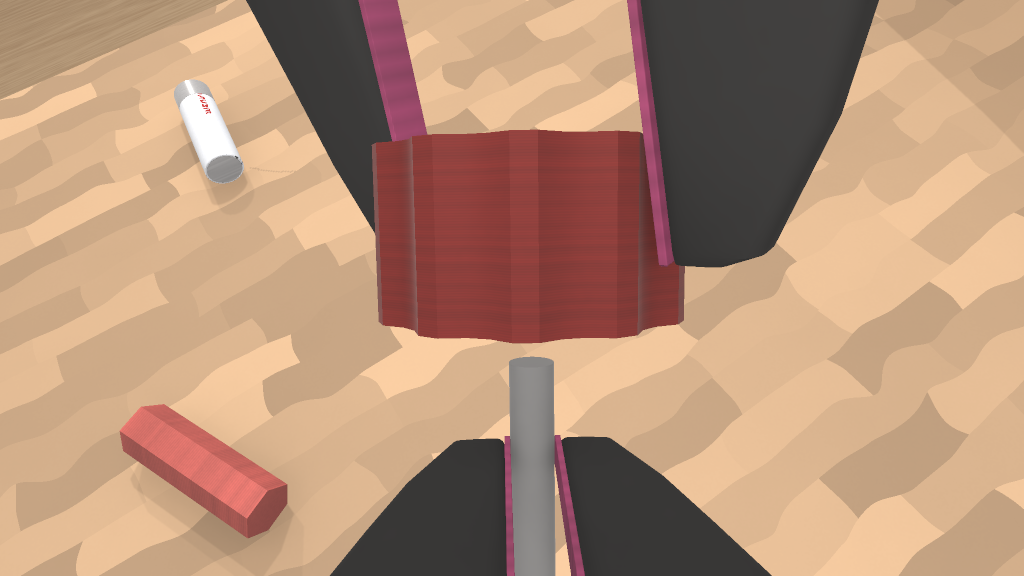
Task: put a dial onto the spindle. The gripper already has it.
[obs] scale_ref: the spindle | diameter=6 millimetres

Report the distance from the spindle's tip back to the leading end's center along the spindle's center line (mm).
11
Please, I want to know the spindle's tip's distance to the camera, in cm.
8.8 cm
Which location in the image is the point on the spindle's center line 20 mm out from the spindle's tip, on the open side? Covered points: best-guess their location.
(529, 210)
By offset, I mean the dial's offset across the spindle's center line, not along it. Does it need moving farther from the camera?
Yes.
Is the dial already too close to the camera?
Yes
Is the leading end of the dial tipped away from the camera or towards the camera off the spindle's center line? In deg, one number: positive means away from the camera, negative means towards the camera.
0
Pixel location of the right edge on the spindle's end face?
(553, 361)
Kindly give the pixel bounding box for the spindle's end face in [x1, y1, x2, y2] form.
[509, 356, 553, 367]
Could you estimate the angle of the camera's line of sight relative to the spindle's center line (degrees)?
76
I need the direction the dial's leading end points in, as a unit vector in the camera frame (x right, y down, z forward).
[0.01, 0.99, 0.13]
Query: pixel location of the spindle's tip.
(531, 361)
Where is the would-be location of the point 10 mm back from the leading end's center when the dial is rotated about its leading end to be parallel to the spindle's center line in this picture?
(529, 205)
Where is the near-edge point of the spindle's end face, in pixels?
(531, 367)
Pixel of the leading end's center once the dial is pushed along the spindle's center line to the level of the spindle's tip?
(532, 420)
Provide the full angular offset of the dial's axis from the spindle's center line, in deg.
0
